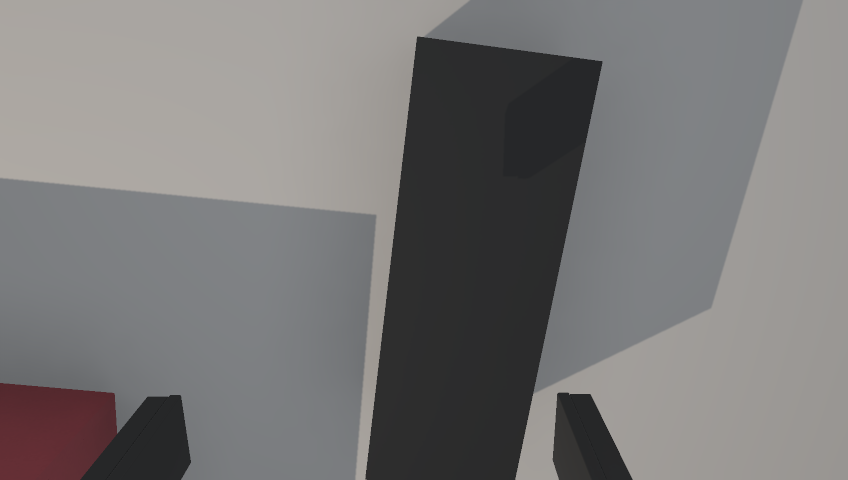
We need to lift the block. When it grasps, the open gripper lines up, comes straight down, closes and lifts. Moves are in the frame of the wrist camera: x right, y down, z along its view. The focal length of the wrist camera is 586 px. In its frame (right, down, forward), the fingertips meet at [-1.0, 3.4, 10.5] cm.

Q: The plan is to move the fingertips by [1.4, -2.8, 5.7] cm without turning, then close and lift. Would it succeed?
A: Yes.

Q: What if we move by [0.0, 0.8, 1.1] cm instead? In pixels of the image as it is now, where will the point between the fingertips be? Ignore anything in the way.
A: [375, 448]

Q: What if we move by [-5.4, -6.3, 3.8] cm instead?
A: [161, 119]
